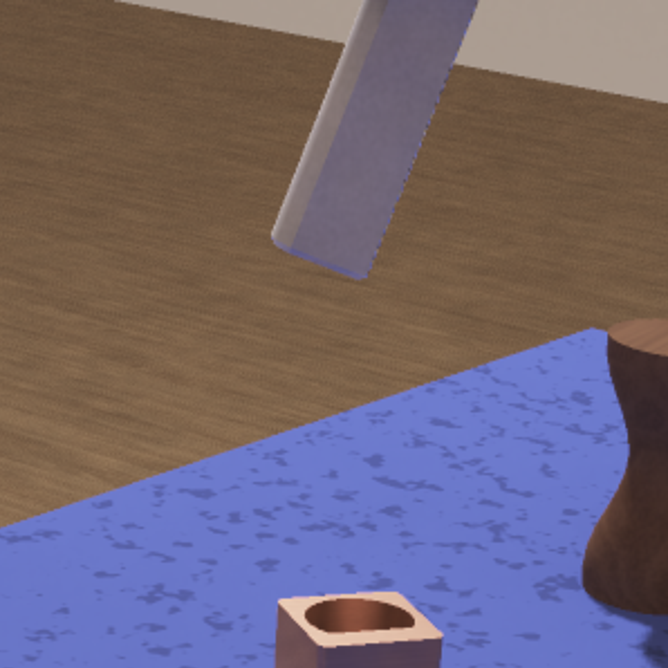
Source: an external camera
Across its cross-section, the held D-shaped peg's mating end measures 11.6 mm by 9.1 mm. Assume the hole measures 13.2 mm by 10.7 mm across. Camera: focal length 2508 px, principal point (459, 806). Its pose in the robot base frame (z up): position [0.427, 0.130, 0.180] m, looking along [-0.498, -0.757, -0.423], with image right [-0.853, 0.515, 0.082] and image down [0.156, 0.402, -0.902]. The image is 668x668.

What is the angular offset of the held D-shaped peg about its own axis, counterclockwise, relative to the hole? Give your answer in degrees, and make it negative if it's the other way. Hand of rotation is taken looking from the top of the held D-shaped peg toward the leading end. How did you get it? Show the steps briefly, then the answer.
Across its leading end, its midline runs from (276, 246) to (356, 276)
Matched to the hole, that would run from (277, 246) to (355, 276)
So it's rolled about 2° clockwise
=> -2
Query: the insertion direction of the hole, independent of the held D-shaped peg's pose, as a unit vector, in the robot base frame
[0.00, 0.00, -1.00]
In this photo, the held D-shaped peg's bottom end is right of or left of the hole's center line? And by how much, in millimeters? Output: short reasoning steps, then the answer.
Leading end at (316, 261), hole at (359, 618)
Gap along the axis ≈ 42.4 mm
Pushed straight in, it lands at (296, 616)
Its miss has a component of 63.6 px left
Scale that way ≈ 8.43 px/mm
Offset = 63.6 / 8.43 = 7.5 mm
=> Left, 7.5 mm
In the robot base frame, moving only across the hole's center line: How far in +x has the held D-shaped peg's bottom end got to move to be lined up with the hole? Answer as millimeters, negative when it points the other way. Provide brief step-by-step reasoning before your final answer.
Move right ≈ 7.6 mm, along [-0.87, 0.50, 0.00]
Move away from the camera ≈ 1.0 mm, along [-0.50, -0.87, 0.00]
x: 7.6 × -0.87 + 1.0 × -0.5 = -7.1 mm
=> -7.1
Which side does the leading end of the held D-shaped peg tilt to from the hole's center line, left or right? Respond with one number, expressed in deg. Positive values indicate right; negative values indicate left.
-18
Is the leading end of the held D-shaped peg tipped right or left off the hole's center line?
Left
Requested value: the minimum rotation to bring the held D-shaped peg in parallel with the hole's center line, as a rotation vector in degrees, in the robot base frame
[3, 20, 0]
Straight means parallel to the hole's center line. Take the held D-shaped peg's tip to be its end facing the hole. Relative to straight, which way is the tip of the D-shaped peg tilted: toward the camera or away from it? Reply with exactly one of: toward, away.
toward
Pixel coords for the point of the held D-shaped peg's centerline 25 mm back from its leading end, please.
(403, 45)
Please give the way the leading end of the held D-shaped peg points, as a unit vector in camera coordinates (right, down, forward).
[-0.39, 0.88, 0.26]
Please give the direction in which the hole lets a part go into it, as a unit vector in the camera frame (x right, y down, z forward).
[-0.08, 0.90, 0.42]
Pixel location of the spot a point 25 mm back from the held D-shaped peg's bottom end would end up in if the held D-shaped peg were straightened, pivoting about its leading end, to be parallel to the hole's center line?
(330, 29)
